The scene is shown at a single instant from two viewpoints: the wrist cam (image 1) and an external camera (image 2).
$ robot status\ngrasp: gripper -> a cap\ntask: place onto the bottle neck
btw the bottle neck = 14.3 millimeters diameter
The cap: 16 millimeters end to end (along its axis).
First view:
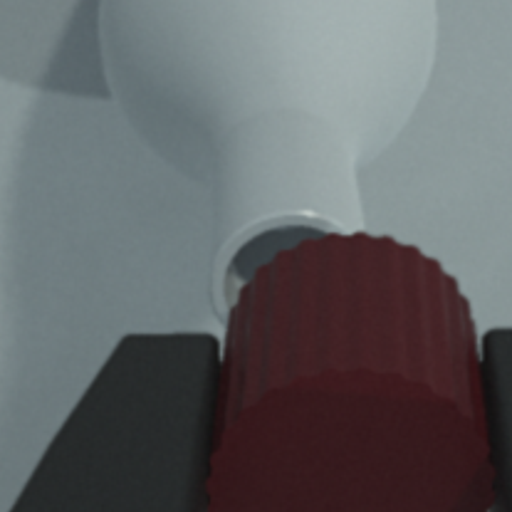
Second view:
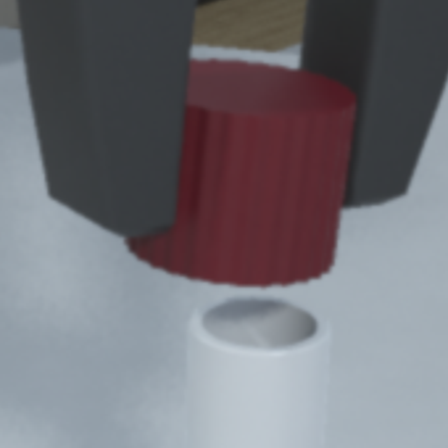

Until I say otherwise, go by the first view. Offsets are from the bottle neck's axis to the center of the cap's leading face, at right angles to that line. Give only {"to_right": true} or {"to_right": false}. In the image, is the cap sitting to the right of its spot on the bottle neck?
{"to_right": true}
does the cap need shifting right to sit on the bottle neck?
no
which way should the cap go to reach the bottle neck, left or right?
left
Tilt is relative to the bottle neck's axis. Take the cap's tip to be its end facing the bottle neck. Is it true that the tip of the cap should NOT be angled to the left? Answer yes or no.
no
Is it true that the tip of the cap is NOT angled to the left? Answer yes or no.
yes
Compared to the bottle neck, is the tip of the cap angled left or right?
Right.
